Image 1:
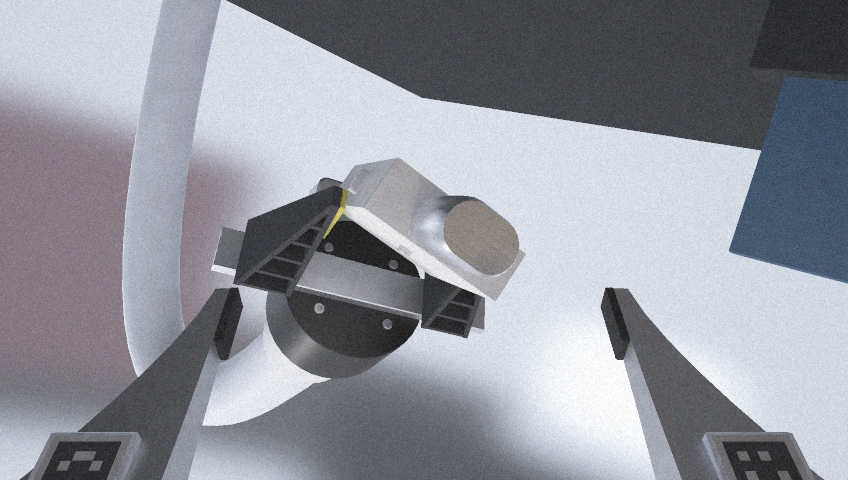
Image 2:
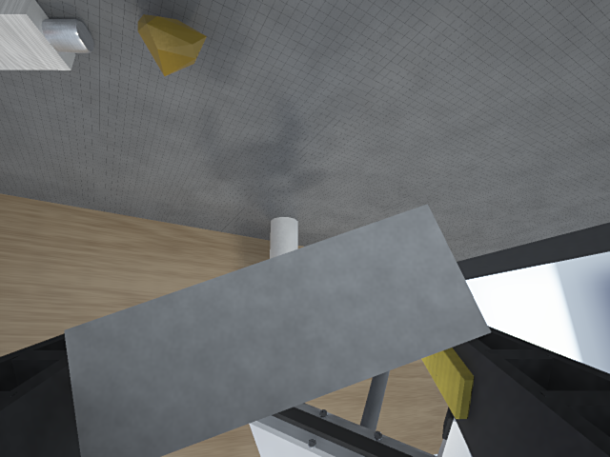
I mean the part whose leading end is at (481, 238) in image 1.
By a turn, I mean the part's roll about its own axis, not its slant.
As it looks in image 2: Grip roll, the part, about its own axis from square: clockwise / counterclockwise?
Counterclockwise
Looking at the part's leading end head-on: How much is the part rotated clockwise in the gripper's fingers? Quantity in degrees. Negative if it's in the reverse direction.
19
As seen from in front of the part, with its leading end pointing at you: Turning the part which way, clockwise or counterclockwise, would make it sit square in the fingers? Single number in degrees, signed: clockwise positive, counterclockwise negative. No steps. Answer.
-19
